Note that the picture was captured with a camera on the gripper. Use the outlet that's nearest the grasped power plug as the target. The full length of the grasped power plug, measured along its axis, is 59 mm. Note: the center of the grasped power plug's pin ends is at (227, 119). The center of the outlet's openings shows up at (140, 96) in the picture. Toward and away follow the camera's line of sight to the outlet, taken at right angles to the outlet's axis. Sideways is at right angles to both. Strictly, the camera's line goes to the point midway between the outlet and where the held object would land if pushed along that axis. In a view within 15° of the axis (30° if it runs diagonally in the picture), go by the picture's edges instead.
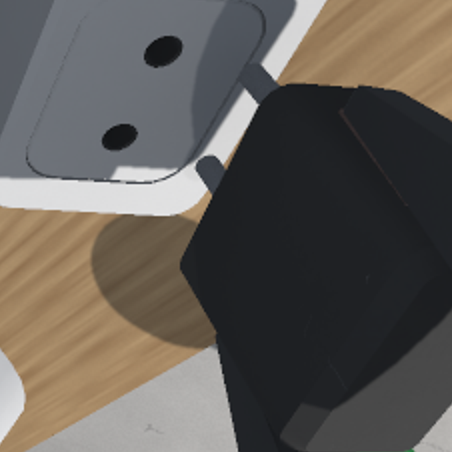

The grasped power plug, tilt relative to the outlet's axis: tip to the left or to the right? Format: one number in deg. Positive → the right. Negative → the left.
-5

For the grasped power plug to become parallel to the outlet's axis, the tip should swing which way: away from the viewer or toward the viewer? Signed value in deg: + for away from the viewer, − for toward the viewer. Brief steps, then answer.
If it were straight, the grasped power plug would be seen about 49° from end-on
It's seen about 44° from end-on
Its back end leans 49 - 44 = 5° toward the viewer, so its tip points away from the viewer
Final answer: -5

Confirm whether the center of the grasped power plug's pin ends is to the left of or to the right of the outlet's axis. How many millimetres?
10.7 mm right

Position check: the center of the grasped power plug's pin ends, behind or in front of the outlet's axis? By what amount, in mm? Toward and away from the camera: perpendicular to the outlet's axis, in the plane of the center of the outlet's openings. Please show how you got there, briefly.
Tip at (227, 119), outlet at (140, 96)
Gap along the axis ≈ 2.6 mm
Pushed straight in, it lands at (221, 109)
Its miss has a component of 49.0 px away from the viewer
Scale that way ≈ 3.92 px/mm
Offset = 49.0 / 3.92 = 12.5 mm
Final answer: 12.5 mm behind

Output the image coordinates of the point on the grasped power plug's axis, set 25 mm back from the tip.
(295, 208)

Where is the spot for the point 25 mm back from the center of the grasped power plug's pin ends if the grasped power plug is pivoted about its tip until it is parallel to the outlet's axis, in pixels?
(286, 222)
